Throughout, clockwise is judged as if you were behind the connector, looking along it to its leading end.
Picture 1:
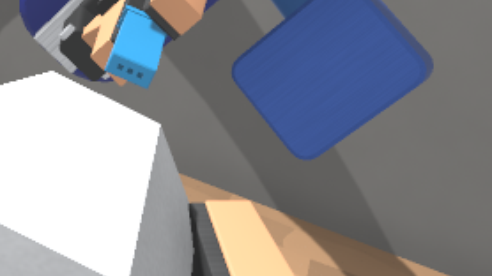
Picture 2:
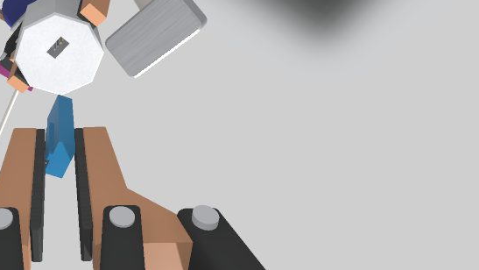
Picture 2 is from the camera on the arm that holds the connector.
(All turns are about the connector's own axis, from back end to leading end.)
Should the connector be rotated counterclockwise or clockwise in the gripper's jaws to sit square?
Counterclockwise
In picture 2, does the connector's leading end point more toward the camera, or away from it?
Away
